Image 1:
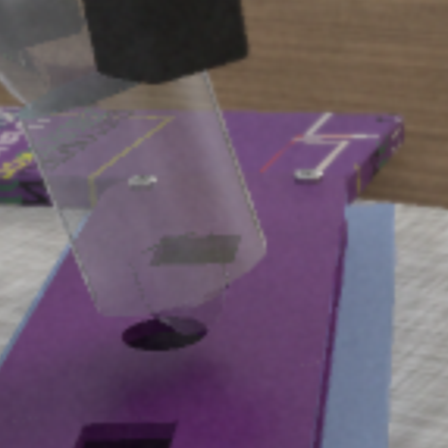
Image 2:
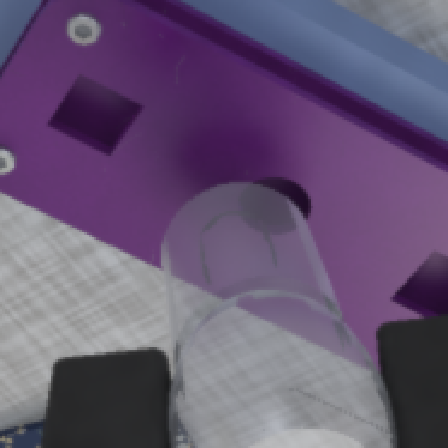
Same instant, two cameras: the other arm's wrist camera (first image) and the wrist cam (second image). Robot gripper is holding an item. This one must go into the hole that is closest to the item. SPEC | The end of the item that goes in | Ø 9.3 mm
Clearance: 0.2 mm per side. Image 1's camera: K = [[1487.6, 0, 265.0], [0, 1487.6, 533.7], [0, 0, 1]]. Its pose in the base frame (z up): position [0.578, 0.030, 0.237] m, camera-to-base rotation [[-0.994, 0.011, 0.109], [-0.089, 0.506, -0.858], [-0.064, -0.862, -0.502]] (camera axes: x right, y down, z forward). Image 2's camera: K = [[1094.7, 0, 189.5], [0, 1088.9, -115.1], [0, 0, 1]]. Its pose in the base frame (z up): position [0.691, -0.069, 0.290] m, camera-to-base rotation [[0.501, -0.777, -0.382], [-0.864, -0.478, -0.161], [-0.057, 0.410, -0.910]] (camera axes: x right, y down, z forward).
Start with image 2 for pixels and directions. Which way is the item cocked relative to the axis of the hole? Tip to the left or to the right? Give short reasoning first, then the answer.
Tip at (231, 229)
30 mm back along its center line: (267, 373)
If it were straight, that would be at (224, 422)
The difference has a component of 42.4 px to the right
At about 9.36 px/mm, that's 42.4 / 9.36 = 4.5 mm
Its rear end leans asin(4.5 / 30) = 9° that way, so its tip points to the left
Answer: Left

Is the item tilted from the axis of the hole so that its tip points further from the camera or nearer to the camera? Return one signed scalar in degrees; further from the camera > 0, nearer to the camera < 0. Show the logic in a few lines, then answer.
Tip at (231, 229)
30 mm back along its center line: (267, 373)
If it were straight, that would be at (224, 422)
The difference has a component of 42.9 px nearer to the camera
At about 6.68 px/mm, that's 42.9 / 6.68 = 6.4 mm
Its rear end leans asin(6.4 / 30) = 12° that way, so its tip points further from the camera
Answer: 12

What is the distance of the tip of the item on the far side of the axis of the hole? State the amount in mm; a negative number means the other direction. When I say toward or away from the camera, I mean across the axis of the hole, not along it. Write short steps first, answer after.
Image 2: tip at (231, 229), hole at (274, 206)
Image 1: tip at (199, 324), hole at (164, 333)
Let g be the gap along the axis, d the offset away from image 2's camera, and s the offset to the right in image 2
s ≈ -5.8 mm
In image 2 it looks 3.0 mm out along the axis: 0.65 g + 0.76 d + 0.02 s = 3.0
In image 1 it looks 0.6 mm out along the axis: 0.93 g + 0.13 d + 0.35 s = 0.6
Solving: g = 2.6 mm, d = 1.9 mm
Answer: 1.9

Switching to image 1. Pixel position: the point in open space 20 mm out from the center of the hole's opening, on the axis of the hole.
(145, 156)

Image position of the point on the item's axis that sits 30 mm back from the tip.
(97, 53)

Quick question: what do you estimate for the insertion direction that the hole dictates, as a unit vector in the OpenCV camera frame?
[0.06, 0.86, 0.50]

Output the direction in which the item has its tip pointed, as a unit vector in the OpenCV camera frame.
[0.32, 0.84, 0.44]

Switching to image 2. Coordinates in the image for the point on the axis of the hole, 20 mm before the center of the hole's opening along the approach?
(276, 321)

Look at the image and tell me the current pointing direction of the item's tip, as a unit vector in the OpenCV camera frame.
[-0.09, -0.20, 0.98]

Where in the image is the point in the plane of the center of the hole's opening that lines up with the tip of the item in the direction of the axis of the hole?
(231, 216)

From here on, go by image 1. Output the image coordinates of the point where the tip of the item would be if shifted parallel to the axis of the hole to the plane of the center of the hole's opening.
(201, 346)
